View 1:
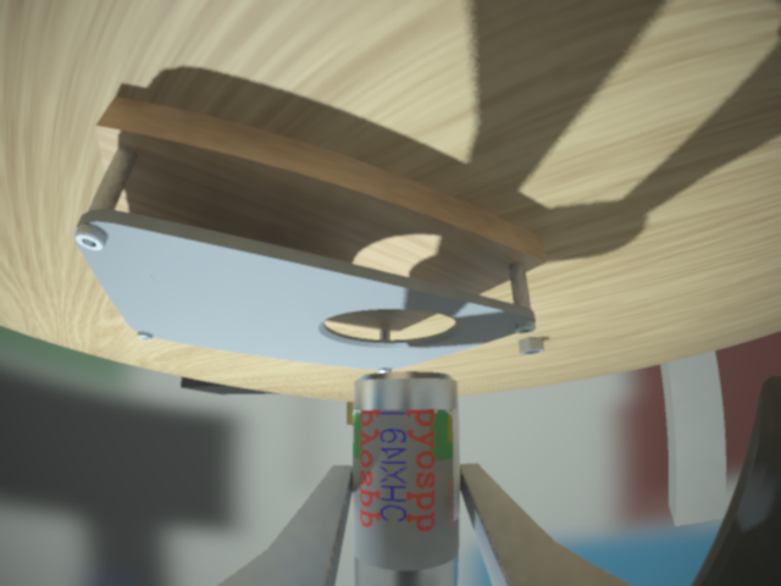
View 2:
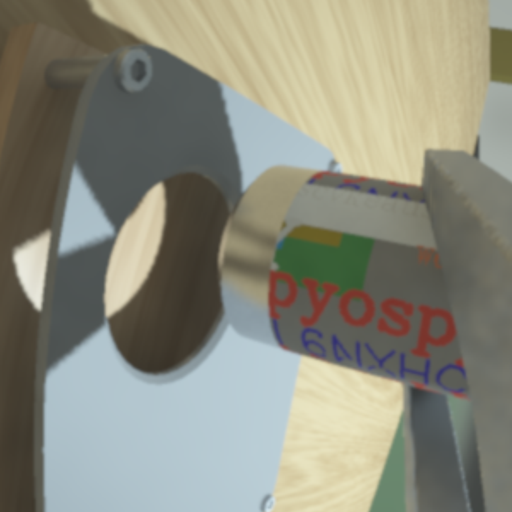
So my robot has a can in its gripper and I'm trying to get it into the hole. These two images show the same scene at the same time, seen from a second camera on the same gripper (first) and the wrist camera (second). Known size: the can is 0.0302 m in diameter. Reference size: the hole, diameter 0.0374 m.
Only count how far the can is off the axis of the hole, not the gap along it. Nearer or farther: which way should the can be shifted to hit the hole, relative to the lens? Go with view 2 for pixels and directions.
Nearer

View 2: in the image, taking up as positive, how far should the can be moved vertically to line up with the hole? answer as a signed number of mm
-8 mm

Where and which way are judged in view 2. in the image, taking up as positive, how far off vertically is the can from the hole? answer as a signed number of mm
+8 mm

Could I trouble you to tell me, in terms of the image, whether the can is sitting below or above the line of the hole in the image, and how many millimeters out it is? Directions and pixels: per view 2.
Above, 8 mm
